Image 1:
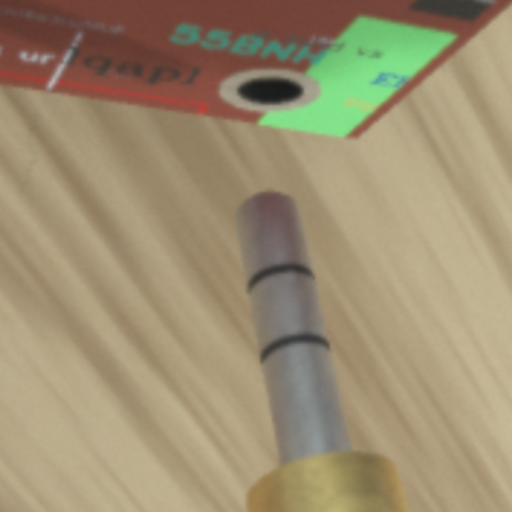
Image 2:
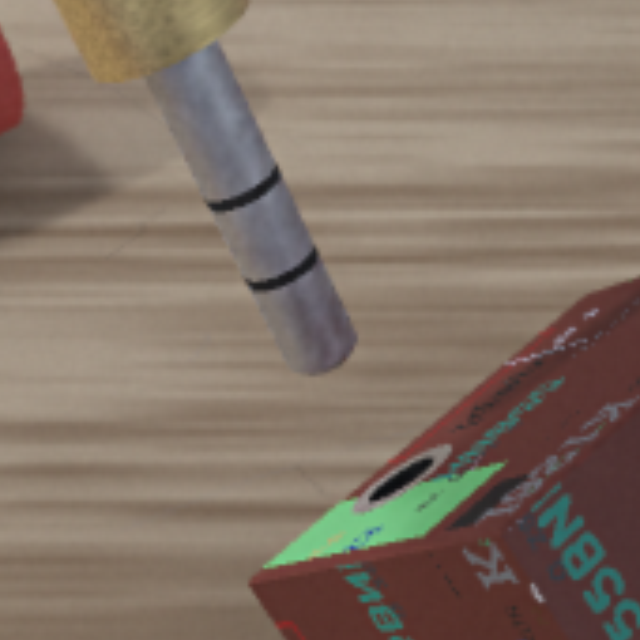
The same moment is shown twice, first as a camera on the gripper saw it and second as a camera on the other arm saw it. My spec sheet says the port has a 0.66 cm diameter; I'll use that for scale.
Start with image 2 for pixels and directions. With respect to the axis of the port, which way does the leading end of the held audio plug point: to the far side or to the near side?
Far side
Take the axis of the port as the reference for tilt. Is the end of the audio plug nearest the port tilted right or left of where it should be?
left
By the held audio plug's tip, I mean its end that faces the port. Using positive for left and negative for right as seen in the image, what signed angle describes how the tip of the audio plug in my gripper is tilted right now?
7°
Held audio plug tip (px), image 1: [265, 205]
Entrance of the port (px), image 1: [270, 90]
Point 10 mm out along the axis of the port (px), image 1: [270, 186]
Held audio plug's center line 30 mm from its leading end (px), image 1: [322, 488]
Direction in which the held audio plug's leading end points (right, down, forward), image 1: [-0.19, -0.82, 0.53]
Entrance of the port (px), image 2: [401, 479]
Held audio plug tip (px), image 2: [327, 360]
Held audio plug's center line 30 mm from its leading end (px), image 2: [170, 36]
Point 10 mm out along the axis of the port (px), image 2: [337, 381]
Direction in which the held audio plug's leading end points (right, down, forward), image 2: [0.40, 0.74, 0.54]
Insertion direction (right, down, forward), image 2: [0.55, 0.79, 0.26]
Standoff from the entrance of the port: 0.012 m
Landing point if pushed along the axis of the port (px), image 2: [403, 476]
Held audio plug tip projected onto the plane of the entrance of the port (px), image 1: [264, 91]
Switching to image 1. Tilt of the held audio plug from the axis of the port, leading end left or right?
Left
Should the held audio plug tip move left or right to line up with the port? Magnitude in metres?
Right, 0.001 m
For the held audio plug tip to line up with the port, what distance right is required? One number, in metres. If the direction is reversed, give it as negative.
0.001
